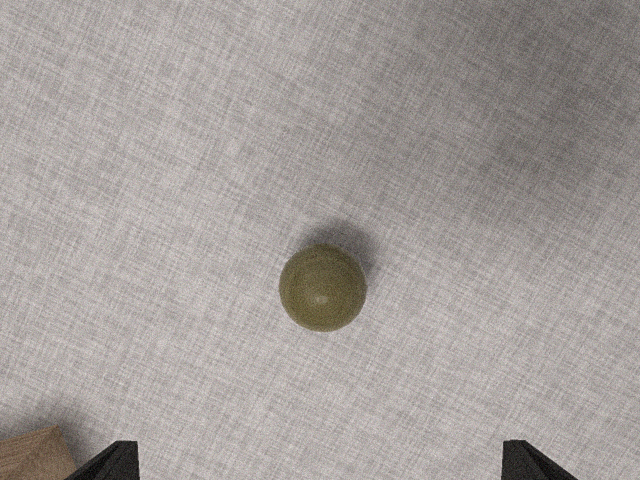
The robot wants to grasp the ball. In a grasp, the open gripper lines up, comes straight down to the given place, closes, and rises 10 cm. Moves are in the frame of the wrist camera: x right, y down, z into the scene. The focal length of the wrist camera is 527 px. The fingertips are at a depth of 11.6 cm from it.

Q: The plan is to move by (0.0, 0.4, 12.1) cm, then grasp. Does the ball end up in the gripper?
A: No

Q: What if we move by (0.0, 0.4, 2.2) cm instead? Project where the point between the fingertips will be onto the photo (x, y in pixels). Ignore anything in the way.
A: (320, 455)

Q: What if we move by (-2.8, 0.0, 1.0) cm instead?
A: (202, 458)

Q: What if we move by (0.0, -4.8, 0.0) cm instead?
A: (320, 258)

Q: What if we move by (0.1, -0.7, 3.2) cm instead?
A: (323, 399)
